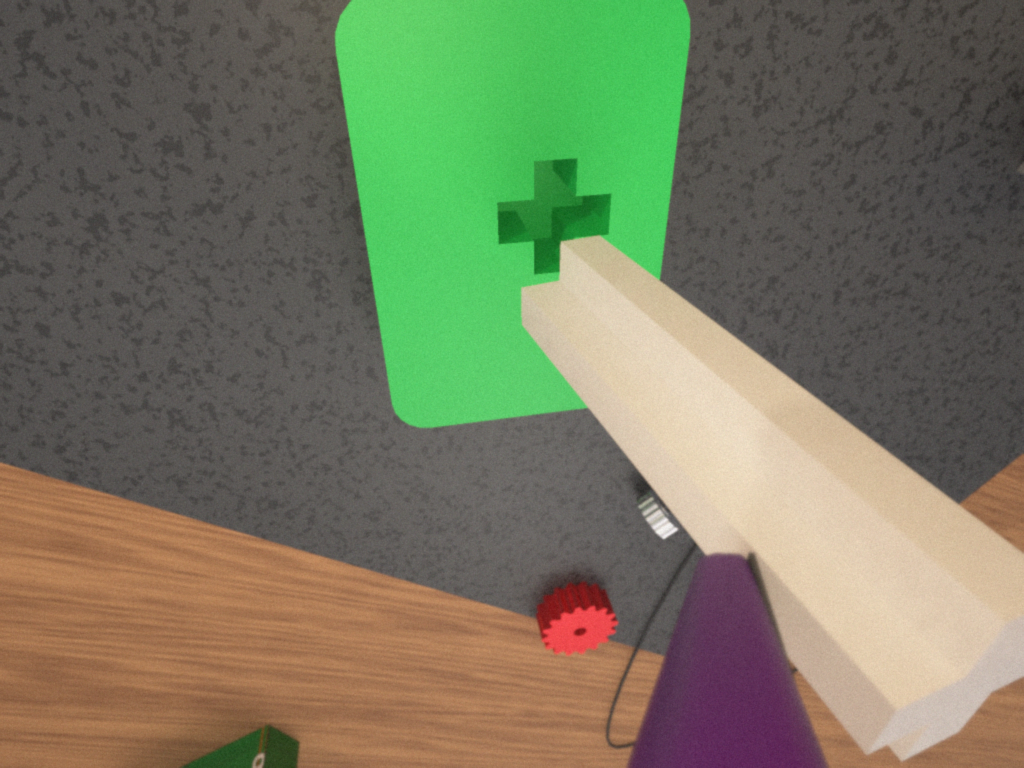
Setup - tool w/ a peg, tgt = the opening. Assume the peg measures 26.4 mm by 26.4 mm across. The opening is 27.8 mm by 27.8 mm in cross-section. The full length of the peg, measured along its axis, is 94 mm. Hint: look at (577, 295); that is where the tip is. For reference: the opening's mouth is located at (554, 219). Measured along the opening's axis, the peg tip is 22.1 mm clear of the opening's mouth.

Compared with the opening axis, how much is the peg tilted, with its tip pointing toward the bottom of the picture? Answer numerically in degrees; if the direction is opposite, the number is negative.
-1
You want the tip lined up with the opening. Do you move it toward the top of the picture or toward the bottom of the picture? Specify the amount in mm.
up, 10 mm
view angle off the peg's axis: 37°
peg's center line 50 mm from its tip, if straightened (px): (663, 435)
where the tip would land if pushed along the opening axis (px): (553, 257)
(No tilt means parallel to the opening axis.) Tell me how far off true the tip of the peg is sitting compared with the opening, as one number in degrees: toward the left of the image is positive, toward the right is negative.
10°
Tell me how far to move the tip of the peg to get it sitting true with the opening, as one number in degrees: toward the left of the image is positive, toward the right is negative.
-10°
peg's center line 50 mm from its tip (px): (715, 429)
